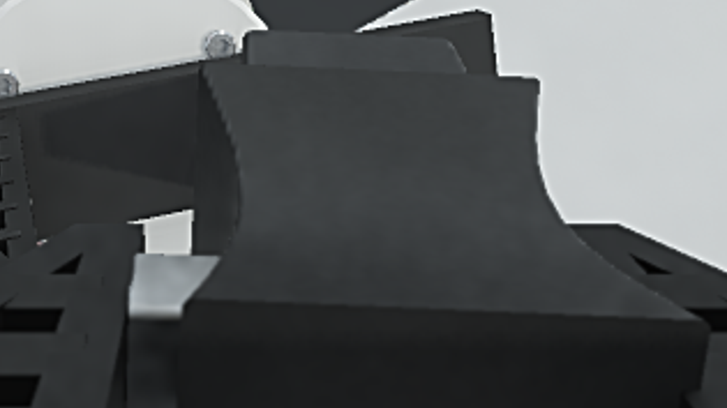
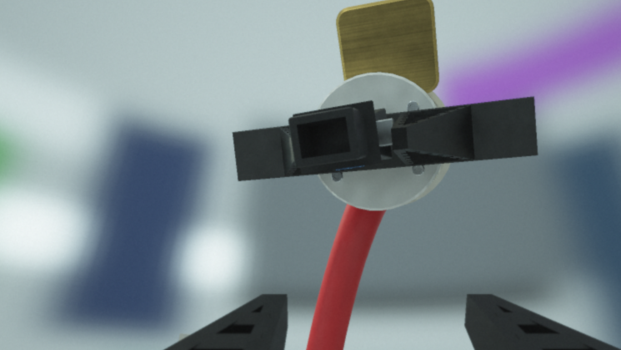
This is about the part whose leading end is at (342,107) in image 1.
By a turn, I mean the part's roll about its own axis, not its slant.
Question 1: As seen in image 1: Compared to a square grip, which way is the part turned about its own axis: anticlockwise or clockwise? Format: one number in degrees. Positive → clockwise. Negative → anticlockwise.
3

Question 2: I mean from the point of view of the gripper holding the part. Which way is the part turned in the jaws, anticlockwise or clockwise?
clockwise

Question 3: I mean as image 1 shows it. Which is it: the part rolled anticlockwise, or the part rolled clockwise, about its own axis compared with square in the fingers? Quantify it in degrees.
clockwise, 3°

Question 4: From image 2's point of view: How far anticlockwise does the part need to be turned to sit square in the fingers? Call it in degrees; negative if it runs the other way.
-3
